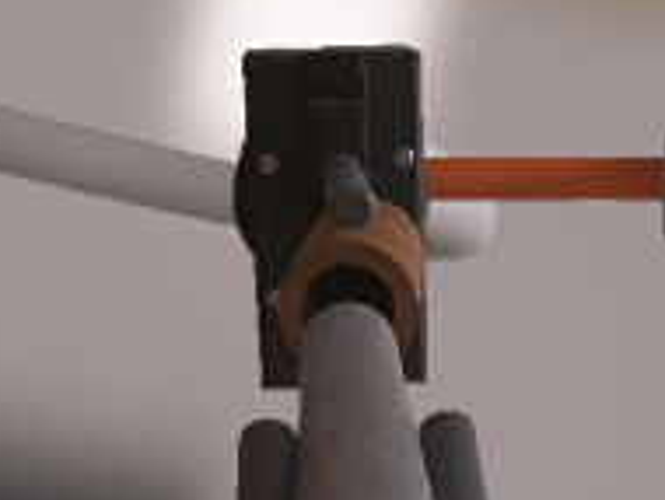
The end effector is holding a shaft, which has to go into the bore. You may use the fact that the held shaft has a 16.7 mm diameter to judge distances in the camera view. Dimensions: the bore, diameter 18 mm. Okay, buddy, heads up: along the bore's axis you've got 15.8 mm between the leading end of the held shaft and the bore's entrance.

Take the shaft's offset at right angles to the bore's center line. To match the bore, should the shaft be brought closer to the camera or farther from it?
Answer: Closer
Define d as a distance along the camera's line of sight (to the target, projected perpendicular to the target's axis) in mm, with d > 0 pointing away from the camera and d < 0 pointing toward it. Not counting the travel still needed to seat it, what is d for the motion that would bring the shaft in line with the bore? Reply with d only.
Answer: -2.1
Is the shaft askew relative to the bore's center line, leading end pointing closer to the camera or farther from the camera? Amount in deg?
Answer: 2° farther
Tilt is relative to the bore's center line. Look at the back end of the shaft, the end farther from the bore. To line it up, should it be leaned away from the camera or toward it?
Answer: Away
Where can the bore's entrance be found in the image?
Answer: (347, 310)
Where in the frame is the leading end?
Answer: (348, 347)
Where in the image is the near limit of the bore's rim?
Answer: (360, 265)
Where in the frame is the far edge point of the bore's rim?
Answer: (335, 354)
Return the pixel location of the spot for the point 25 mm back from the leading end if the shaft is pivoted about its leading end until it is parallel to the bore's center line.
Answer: (336, 391)
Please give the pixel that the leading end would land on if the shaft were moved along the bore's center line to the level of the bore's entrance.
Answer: (354, 324)
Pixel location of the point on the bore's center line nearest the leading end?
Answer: (340, 333)
